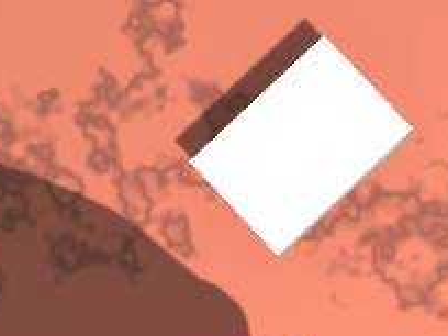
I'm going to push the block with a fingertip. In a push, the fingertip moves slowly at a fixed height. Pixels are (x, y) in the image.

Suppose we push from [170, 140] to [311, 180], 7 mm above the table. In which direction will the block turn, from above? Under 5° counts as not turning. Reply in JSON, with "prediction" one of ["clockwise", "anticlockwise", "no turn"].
{"prediction": "anticlockwise"}
